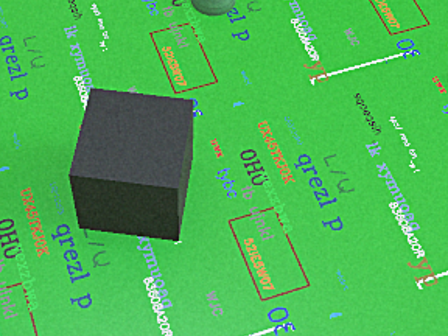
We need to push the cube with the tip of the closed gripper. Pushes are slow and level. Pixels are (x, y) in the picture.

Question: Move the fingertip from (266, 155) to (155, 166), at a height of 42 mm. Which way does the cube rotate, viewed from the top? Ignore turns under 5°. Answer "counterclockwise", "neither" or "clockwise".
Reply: clockwise
